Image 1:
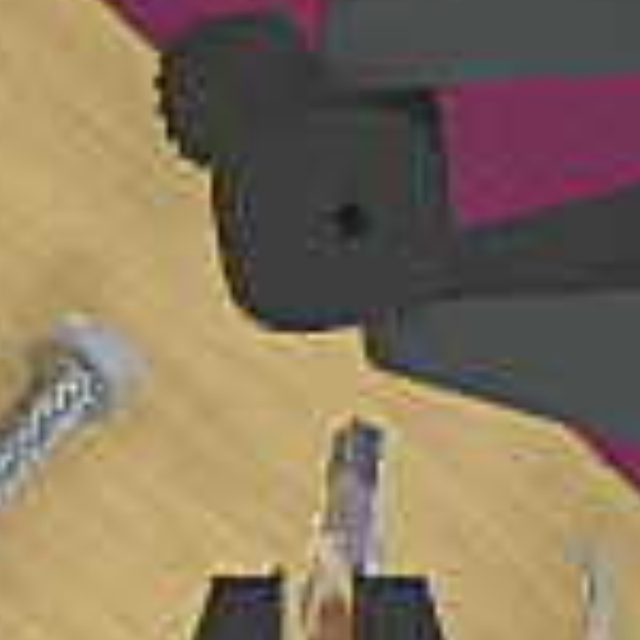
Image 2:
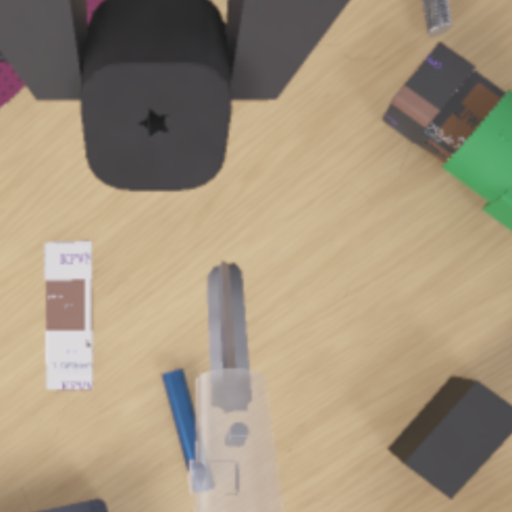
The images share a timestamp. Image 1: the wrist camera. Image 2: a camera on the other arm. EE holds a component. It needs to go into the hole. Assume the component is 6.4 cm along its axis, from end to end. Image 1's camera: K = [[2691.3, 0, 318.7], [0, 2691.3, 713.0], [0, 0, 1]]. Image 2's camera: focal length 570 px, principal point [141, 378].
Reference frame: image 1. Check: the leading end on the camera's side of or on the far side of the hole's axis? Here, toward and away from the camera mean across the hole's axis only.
Far side
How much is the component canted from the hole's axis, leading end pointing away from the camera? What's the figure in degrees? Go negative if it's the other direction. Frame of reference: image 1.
0
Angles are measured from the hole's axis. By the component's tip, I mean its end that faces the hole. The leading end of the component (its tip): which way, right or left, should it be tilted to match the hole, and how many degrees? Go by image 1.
Left, 2°
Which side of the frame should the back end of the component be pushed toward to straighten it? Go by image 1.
Right
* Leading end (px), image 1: [360, 430]
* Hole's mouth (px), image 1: [350, 222]
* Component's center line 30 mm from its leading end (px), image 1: [336, 621]
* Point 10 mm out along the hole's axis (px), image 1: [348, 268]
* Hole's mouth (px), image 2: [155, 123]
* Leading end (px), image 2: [224, 266]
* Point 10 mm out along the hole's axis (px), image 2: [154, 176]
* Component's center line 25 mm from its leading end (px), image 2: [237, 486]
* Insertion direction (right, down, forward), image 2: [0.02, -0.87, 0.49]
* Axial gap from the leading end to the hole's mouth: 24.4 mm
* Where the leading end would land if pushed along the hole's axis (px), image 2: [214, 123]
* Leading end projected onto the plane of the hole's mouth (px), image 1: [364, 305]
